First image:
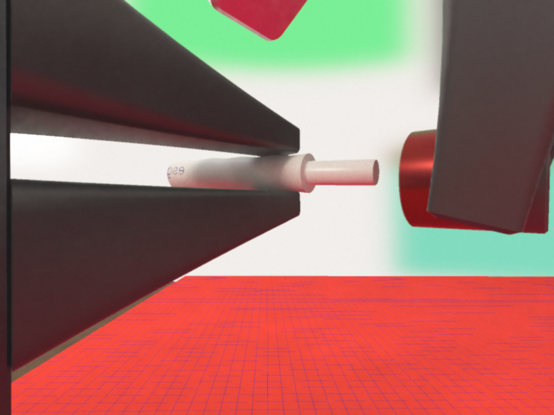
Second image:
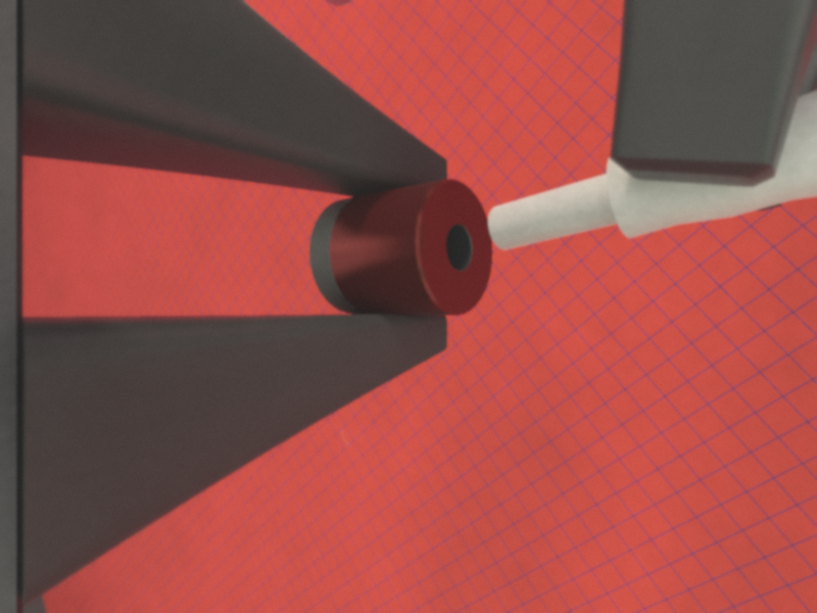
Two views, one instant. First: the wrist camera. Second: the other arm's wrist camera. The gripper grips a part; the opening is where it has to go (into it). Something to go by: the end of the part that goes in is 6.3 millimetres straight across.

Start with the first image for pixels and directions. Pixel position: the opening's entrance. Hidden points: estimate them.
(413, 179)
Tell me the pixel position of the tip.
(376, 172)
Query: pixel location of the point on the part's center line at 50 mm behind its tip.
(213, 174)
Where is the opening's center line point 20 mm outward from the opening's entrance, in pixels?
(334, 182)
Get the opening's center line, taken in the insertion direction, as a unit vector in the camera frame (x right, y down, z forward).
[0.79, 0.02, -0.62]
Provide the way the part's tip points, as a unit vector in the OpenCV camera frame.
[0.86, 0.04, -0.51]
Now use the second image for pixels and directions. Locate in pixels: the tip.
(499, 228)
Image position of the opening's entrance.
(459, 247)
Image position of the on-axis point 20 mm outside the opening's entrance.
(586, 236)
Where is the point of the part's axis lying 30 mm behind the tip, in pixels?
(744, 163)
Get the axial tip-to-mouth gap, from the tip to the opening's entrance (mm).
8 mm
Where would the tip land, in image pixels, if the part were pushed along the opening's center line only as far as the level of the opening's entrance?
(452, 233)
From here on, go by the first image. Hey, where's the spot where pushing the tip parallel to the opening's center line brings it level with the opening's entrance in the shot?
(411, 170)
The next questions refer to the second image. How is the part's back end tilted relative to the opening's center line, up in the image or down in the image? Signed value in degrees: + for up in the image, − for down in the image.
8
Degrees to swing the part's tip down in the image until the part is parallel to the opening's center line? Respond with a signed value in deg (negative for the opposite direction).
-8
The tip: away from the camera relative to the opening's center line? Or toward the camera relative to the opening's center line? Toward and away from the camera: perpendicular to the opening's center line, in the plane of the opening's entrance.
Toward
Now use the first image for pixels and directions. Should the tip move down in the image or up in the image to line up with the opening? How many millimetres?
Down, 2 mm
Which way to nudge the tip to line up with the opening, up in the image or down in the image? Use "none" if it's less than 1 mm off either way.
Down
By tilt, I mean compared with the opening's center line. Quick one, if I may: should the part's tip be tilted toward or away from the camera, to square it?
Toward
